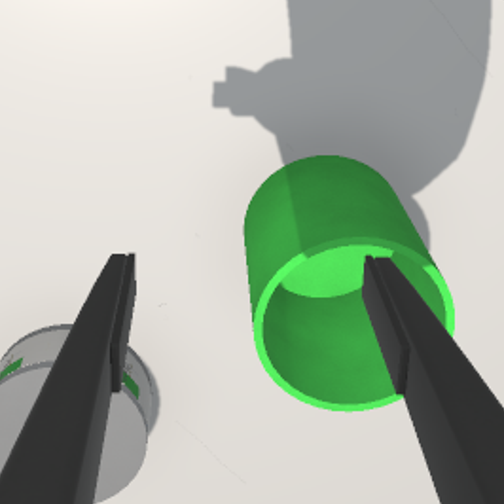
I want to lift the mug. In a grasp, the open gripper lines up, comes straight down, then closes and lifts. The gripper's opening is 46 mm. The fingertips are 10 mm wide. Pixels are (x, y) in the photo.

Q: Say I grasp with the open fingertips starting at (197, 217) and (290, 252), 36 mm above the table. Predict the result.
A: It's held firmly, and lifts cleanly.
